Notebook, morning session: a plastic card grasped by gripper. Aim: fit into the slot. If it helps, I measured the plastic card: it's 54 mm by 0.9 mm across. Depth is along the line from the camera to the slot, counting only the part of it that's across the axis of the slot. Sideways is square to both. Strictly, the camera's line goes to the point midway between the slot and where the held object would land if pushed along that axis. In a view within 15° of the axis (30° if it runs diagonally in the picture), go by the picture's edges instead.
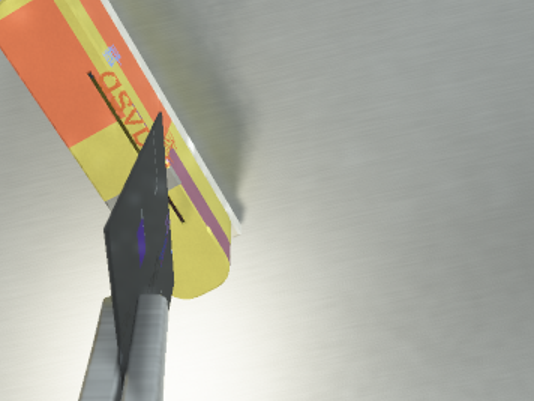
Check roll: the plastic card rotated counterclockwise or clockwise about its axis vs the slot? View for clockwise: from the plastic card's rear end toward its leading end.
Clockwise
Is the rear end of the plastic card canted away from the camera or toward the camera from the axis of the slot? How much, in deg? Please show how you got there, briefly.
If it were straight, the plastic card would be seen about 21° from end-on
It's seen about 21° from end-on
Its rear end leans 21 - 21 = 0°
Answer: 0°
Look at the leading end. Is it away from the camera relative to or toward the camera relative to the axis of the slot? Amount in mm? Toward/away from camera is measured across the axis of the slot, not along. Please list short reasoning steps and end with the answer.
Leading end at (167, 202), slot at (138, 152)
Gap along the axis ≈ 15.8 mm
Pushed straight in, it lands at (172, 184)
Its miss has a component of 18.1 px away from the camera
Scale that way ≈ 3.01 px/mm
Offset = 18.1 / 3.01 = 6.0 mm
Answer: Away, 6.0 mm
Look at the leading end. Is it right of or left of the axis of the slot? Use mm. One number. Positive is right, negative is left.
13.3
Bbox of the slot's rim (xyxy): [89, 75, 183, 221]
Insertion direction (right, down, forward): [-0.03, -0.45, 0.89]
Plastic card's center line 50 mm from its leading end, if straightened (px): (146, 277)
